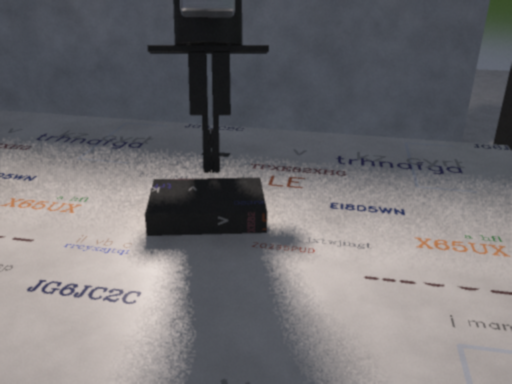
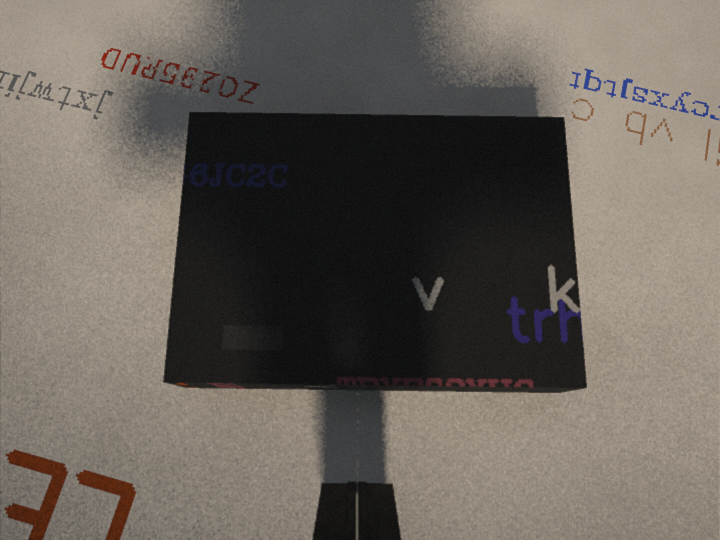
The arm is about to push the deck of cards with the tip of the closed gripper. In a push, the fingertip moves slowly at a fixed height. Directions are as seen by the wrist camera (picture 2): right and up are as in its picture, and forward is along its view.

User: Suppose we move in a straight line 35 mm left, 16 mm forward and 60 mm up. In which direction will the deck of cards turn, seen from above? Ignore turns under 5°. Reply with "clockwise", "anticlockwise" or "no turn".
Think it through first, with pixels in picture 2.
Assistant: The push goes from (357, 515) to (215, 250).
In picture 2, it goes mostly up.
The center of mass is at (374, 252). Projected to the push's height, it's at (375, 248).
The push's line passes left of the center of mass.
Pushing up, left of the center of mass, turns it clockwise.
Answer: clockwise

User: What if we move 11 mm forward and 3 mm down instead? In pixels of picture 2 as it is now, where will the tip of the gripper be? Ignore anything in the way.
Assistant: (357, 511)

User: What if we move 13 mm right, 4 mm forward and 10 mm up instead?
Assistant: (414, 465)
